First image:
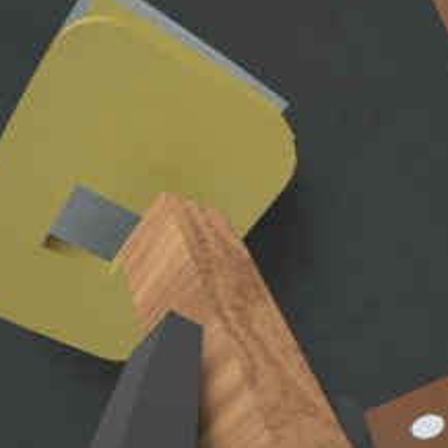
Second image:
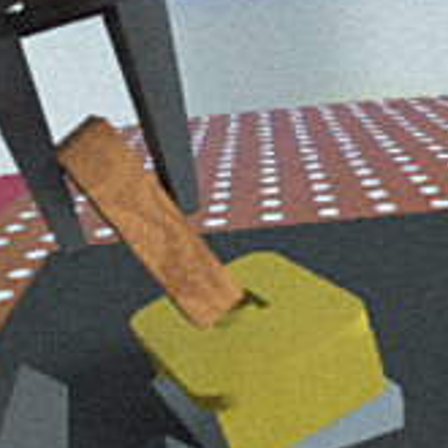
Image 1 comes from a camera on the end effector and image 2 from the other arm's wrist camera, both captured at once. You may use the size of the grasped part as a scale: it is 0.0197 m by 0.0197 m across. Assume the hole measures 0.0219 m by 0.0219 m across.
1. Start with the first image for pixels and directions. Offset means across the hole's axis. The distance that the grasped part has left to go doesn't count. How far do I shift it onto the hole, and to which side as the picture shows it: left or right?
20 mm to the left

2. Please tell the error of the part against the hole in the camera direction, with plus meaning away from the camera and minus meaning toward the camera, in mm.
-10 mm

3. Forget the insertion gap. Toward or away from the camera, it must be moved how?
Away from the camera

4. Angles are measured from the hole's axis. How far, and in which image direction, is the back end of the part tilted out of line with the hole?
13.1° to the right

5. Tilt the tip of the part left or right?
Right

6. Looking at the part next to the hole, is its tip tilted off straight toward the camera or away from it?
Its tip is tilted off toward the camera.

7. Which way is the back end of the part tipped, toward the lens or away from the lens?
Away from the lens
